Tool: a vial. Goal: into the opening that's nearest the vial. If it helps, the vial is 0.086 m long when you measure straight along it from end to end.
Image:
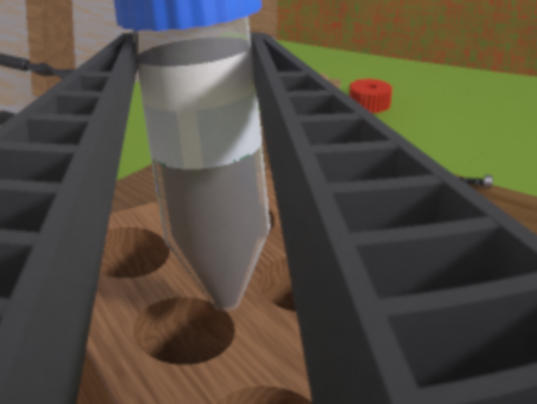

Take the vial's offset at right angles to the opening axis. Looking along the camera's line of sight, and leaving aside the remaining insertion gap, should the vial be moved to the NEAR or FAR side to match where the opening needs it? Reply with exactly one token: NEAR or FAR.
NEAR
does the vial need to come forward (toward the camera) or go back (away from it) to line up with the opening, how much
forward, 1.0 mm
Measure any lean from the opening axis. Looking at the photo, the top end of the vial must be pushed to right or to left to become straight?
right
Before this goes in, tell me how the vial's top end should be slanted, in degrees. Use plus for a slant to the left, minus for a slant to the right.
-7°
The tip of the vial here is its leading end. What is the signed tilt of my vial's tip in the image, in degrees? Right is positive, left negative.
7°
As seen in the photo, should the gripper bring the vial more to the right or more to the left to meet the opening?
It should bring it more to the left.
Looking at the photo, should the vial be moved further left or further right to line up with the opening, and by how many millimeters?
Further left, 10.0 mm
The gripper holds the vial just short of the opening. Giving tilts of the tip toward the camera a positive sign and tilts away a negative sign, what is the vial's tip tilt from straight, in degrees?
+7°
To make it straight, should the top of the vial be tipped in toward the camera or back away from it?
It should be tipped 7 degrees in toward the camera.
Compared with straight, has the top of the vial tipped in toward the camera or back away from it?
It has tipped 7 degrees back away from the camera.
